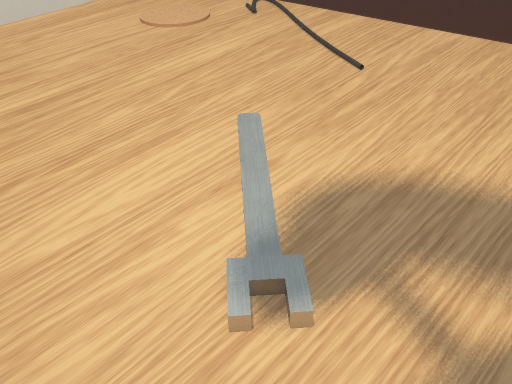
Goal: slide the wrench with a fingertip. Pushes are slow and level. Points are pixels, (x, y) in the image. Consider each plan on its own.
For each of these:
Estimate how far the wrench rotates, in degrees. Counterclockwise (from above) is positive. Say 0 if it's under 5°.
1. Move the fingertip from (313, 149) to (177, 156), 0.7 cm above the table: 30
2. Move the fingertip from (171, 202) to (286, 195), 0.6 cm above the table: -15
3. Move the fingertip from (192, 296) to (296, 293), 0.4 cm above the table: 18
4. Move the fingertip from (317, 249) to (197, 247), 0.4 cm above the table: -26
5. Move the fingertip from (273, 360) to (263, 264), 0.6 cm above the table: 0
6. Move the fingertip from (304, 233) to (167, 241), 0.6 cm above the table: -33
